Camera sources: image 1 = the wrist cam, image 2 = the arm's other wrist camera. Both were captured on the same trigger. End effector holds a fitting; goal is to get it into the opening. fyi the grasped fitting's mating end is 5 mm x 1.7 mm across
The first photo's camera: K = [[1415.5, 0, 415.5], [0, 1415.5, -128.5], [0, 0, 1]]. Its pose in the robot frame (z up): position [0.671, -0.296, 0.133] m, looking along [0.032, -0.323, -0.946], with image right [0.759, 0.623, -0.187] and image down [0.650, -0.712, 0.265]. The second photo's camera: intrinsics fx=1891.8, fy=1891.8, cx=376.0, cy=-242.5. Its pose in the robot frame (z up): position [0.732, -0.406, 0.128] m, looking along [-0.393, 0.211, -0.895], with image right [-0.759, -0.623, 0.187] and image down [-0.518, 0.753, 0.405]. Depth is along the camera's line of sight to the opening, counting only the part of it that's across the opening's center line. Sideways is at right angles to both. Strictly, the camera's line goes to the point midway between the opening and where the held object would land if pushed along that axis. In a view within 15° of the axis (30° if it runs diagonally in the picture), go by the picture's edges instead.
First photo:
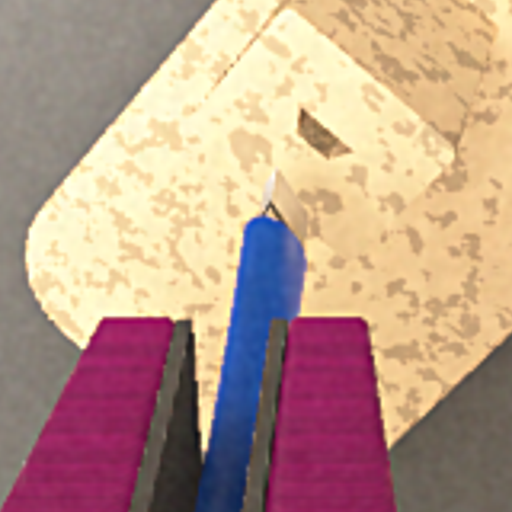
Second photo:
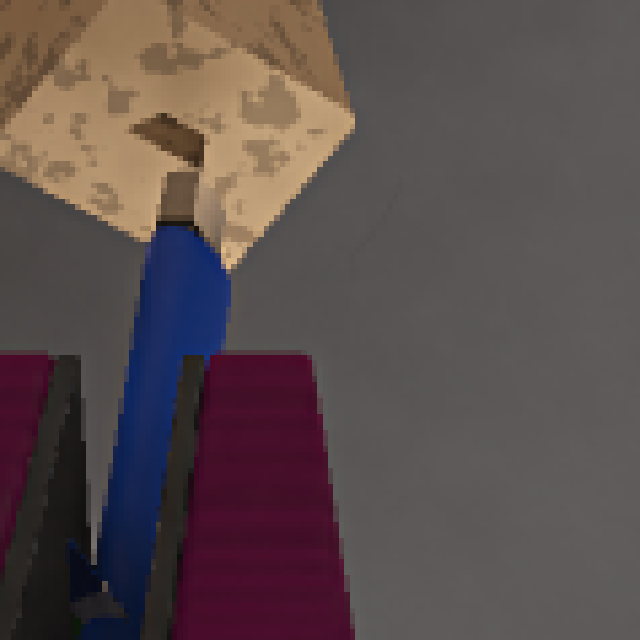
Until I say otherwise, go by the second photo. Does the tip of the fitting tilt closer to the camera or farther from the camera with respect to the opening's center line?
Farther
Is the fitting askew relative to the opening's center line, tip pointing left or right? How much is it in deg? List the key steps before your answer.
Tip at (200, 197)
30 mm back along its center line: (140, 581)
If it were straight, that would be at (271, 611)
The difference has a component of 123.6 px left
At about 23.01 px/mm, that's 123.6 / 23.01 = 5.4 mm
Its tail end leans asin(5.4 / 30) = 10° that way, so its tip points right
Final answer: Right, 10 degrees
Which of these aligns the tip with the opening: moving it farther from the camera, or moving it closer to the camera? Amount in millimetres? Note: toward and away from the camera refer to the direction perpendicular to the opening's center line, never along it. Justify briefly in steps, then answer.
The second photo: tip at (200, 197), opening at (174, 137)
The first photo: tip at (284, 194), opening at (319, 137)
Let g be the gap along the axis, d the offset away from the second photo's camera, and s the offset to the right in the second photo
s ≈ 1.0 mm
In the second photo it looks 3.7 mm out along the axis: 0.58 g + 0.81 d - 0.01 s = 3.7
In the first photo it looks 5.1 mm out along the axis: 0.5 g - 0.73 d + 0.47 s = 5.1
Solving: g = 7.8 mm, d = -1.0 mm
Final answer: Farther, 1.0 mm
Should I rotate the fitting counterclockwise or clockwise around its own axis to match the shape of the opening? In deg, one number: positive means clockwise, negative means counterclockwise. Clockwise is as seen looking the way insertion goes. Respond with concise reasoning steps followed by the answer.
Across its tip, its midline runs from (188, 202) to (213, 191)
Matched to the opening, that would run from (192, 206) to (209, 187)
So it's rolled about 22° clockwise
Final answer: -22
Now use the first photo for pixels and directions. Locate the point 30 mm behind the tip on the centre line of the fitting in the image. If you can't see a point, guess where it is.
(238, 480)
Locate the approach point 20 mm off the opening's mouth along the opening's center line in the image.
(247, 265)
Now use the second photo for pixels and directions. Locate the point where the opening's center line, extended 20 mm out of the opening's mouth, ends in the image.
(209, 358)
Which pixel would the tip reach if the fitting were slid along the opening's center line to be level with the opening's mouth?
(187, 120)
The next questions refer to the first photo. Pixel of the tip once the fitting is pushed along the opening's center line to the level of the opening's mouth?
(309, 149)
